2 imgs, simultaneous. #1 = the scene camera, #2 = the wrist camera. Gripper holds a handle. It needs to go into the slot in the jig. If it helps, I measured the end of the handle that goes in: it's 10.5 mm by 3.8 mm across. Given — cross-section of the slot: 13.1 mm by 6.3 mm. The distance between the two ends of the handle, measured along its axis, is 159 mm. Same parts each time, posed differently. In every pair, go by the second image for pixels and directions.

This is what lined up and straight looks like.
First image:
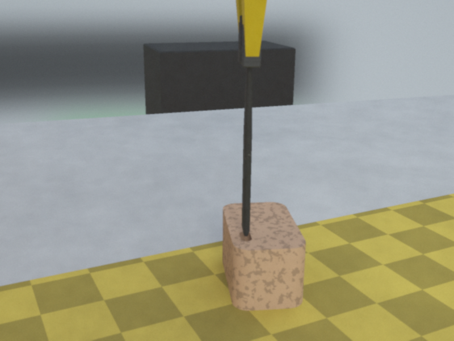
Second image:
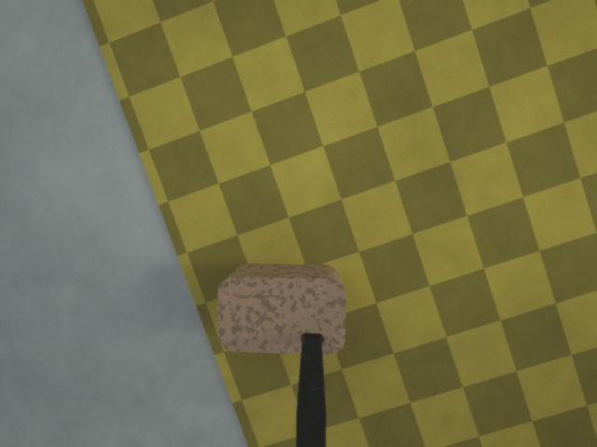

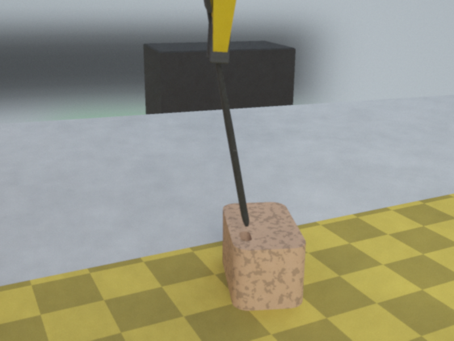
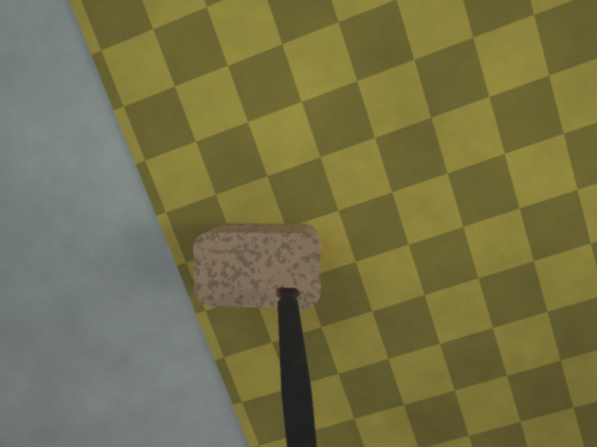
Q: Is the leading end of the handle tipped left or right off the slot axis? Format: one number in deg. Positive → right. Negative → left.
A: -10

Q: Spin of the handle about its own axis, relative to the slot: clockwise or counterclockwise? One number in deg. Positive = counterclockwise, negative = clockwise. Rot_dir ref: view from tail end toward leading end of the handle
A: 0
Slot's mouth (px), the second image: (287, 293)
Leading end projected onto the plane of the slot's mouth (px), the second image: (288, 292)
